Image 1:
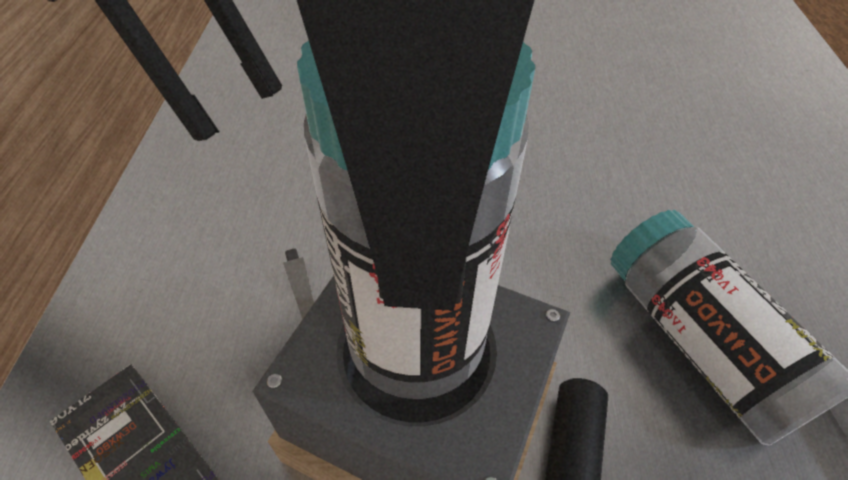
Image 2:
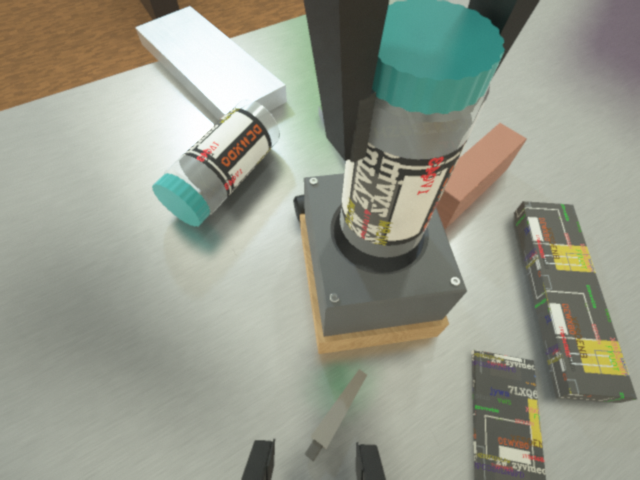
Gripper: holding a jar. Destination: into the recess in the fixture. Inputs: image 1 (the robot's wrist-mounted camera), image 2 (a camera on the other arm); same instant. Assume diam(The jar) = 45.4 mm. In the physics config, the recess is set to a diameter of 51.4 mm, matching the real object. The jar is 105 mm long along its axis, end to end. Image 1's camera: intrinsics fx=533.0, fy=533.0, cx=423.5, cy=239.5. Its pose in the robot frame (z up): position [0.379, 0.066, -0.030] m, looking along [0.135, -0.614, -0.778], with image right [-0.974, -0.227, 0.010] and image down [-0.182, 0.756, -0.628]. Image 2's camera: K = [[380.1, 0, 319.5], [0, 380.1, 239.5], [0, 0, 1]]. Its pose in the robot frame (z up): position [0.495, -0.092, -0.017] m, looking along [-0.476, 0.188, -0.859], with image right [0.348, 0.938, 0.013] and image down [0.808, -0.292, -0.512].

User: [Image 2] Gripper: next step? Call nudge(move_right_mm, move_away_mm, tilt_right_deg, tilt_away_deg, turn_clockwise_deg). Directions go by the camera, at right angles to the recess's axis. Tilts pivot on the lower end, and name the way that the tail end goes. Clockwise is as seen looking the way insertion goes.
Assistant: nudge(0.0, 0.0, 0, 0, 0)
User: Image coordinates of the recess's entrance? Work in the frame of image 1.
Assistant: (416, 346)
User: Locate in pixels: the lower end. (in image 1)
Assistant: (416, 336)
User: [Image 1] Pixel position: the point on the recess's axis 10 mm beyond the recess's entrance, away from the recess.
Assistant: (416, 332)
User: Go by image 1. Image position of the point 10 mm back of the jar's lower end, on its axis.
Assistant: (416, 320)
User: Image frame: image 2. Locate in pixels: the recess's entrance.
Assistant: (379, 230)
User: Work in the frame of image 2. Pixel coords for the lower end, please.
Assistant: (381, 222)
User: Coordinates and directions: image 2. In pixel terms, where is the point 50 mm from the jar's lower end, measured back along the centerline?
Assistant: (399, 158)
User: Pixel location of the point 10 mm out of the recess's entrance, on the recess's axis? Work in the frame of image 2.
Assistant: (382, 220)
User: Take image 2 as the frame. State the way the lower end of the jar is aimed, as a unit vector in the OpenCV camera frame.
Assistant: [-0.01, 0.51, 0.86]
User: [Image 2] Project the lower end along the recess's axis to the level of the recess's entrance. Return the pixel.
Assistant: (379, 230)
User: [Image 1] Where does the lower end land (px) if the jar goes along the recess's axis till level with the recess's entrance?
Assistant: (416, 346)
